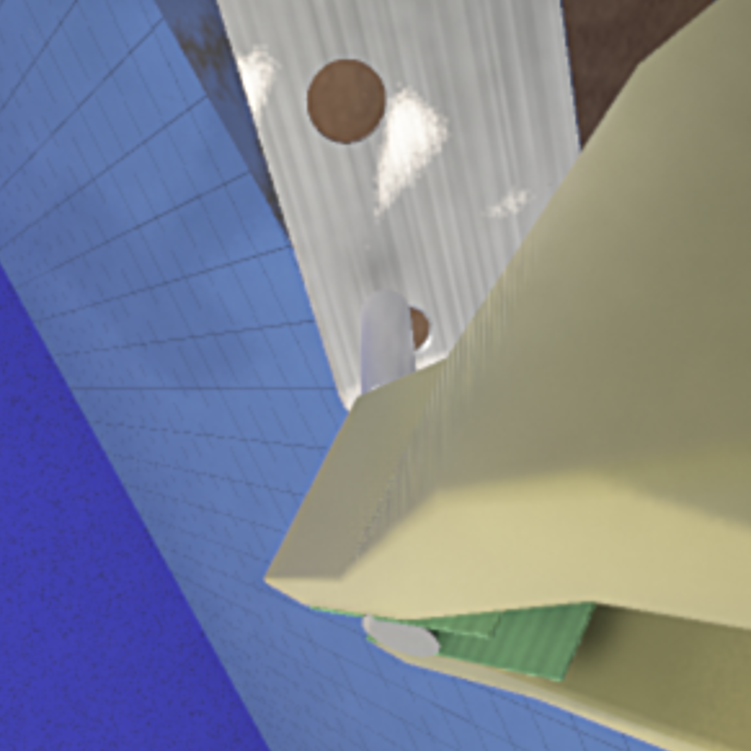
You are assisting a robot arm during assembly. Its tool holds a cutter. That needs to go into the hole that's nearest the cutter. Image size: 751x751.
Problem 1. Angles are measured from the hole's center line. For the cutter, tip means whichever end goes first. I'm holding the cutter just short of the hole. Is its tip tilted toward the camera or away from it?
Away from the camera.
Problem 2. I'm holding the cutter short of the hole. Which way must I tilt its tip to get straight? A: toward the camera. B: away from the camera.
A
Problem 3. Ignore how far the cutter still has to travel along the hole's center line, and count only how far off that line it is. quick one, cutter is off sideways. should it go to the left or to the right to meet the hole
to the right
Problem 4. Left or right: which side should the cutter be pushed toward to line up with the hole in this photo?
right
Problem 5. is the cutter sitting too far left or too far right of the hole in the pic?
too far left
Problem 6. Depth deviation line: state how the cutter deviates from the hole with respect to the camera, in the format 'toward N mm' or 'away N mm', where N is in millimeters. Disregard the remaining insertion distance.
toward 8 mm
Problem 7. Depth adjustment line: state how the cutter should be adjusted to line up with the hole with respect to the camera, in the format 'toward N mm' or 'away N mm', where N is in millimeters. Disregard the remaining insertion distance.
away 8 mm
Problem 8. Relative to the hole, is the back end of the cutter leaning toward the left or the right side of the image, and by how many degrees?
Toward the left side, 3 degrees
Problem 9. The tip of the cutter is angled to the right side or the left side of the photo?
It is angled to the right side.
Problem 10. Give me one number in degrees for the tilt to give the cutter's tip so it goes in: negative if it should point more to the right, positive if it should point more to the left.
+3°
